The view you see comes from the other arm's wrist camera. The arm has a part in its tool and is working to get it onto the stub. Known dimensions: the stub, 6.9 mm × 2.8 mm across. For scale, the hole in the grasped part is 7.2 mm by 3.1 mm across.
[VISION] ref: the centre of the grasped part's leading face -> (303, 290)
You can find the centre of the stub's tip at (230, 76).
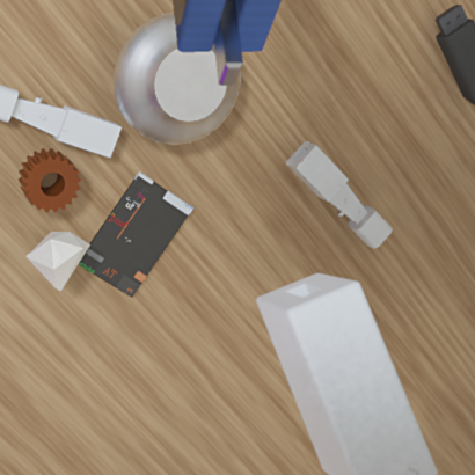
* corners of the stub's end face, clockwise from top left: (228, 67), (239, 67), (233, 85), (222, 85)
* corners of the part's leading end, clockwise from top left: (254, 298), (318, 272), (360, 280), (286, 310)
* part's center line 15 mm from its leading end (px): (347, 397)
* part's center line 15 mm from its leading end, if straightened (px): (321, 408)
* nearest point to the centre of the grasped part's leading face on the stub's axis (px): (256, 294)
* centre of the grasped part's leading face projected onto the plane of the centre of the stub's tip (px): (271, 69)

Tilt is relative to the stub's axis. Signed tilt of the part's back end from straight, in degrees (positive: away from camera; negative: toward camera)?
+25°

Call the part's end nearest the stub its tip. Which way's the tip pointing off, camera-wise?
Toward the camera.

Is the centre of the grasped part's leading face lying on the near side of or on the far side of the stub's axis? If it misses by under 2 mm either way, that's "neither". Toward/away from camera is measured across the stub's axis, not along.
neither

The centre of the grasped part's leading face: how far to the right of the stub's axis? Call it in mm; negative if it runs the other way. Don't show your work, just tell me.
6.4

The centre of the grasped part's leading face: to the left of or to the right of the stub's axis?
right

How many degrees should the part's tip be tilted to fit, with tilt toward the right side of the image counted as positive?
14°

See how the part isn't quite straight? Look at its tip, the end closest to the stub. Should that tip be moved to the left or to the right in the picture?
Right
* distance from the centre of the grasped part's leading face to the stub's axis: 6.4 mm
